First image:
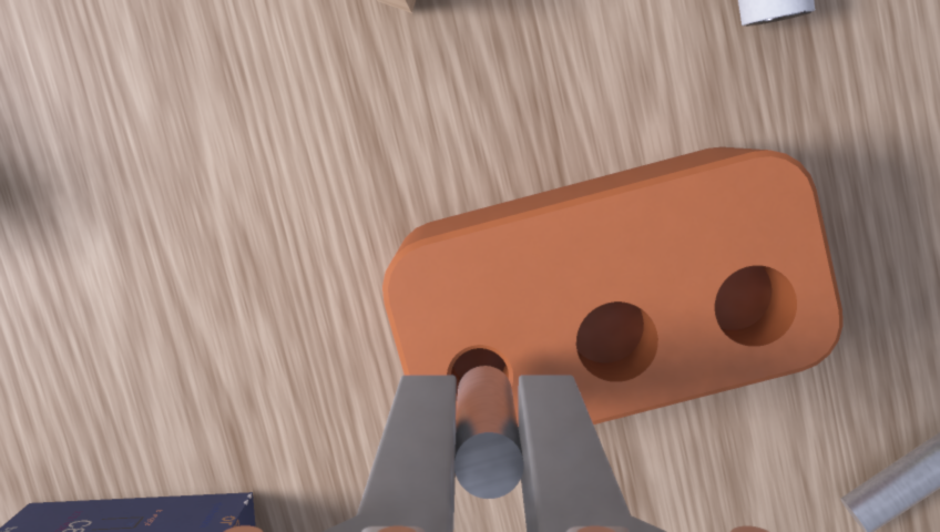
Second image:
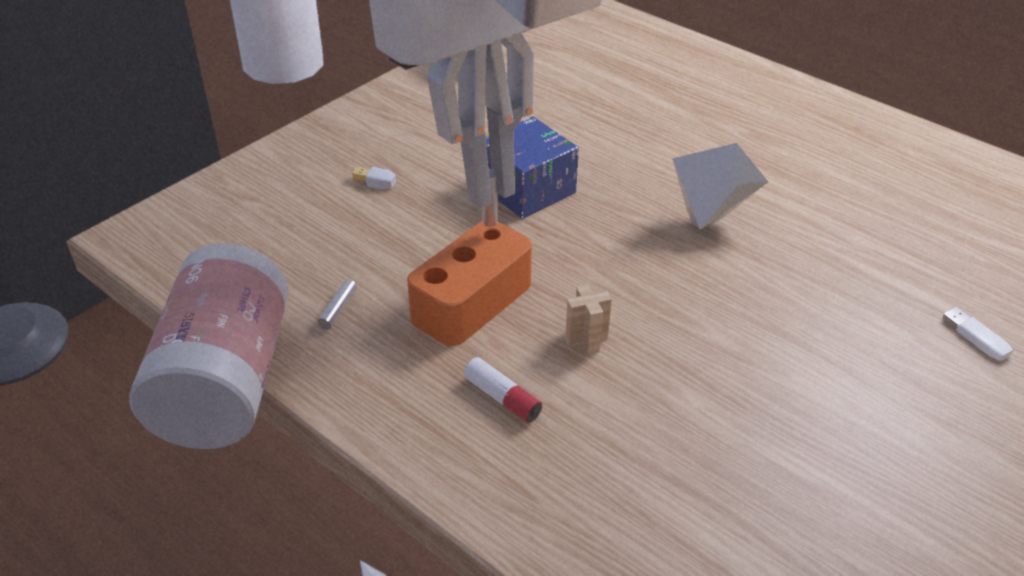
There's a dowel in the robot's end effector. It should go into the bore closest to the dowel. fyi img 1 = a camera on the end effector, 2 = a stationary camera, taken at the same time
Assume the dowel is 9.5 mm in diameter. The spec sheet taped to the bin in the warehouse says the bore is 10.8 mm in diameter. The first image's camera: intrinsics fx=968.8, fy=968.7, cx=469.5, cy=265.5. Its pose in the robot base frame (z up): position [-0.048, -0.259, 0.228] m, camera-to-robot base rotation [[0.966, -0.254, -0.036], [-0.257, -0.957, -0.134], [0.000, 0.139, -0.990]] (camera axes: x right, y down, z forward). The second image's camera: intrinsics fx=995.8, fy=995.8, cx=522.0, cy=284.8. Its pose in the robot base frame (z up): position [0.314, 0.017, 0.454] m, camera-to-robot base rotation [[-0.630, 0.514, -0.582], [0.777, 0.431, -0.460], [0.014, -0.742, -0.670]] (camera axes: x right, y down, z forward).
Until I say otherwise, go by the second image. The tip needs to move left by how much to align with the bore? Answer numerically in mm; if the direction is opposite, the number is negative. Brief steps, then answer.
Tip at (490, 222), bore at (491, 234)
Gap along the axis ≈ 9.9 mm
Pushed straight in, it lands at (490, 234)
Its miss has a component of 1.1 px left
Scale that way ≈ 1.57 px/mm
Offset = 1.1 / 1.57 = 0.7 mm
=> -0.7
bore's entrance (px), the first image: (479, 377)
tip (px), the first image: (484, 392)
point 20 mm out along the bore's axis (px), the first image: (481, 408)
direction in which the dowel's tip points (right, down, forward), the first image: [0.00, -0.14, 0.99]
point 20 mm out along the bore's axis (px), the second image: (491, 209)
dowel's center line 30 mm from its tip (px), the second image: (489, 183)
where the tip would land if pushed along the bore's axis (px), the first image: (484, 378)
